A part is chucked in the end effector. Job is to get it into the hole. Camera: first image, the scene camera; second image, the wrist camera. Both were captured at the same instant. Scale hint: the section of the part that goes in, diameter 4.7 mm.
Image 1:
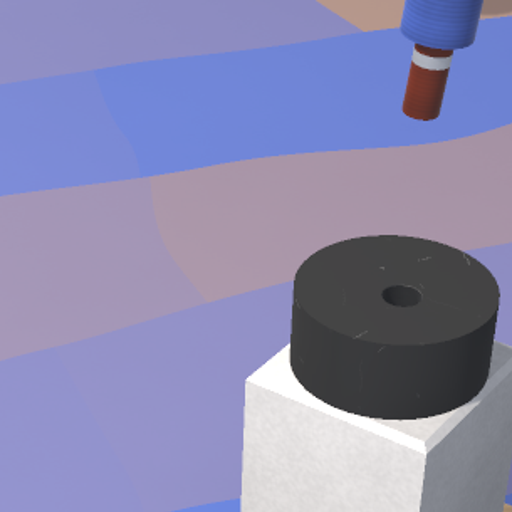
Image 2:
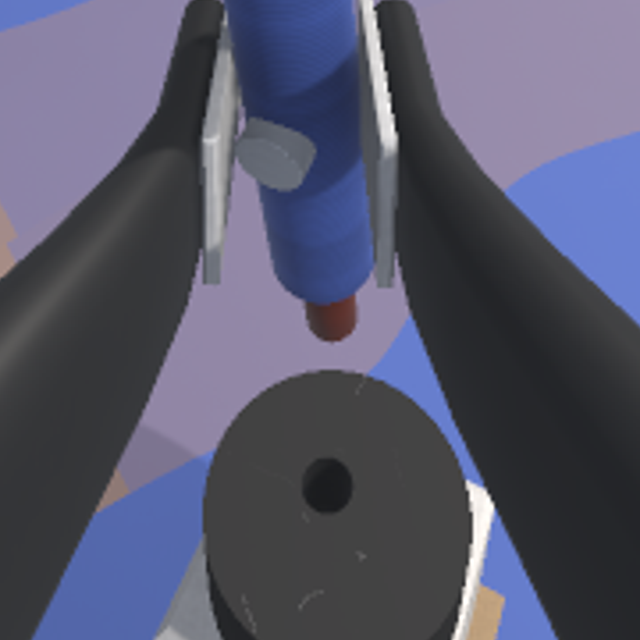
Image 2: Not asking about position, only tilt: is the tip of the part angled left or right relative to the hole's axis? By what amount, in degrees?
right, 5 degrees
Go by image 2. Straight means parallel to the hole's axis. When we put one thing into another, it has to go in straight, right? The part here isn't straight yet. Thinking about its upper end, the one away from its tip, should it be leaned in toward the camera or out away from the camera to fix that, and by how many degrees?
Out away from the camera, 3 degrees.
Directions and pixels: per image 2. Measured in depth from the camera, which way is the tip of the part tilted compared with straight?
Away from the camera
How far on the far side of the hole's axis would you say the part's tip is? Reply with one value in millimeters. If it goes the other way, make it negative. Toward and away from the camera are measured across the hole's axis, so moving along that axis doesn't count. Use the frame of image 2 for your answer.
1.2
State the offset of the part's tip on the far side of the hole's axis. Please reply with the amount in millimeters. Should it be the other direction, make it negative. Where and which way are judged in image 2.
1.2
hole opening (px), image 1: [402, 295]
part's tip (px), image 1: [420, 112]
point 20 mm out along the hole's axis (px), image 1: [416, 160]
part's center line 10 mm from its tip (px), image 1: [436, 34]
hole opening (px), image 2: [326, 484]
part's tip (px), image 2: [332, 317]
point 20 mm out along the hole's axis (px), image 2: [330, 375]
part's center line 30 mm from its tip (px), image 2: [301, 96]
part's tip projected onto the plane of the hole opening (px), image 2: [326, 472]
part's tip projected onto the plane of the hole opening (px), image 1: [400, 300]
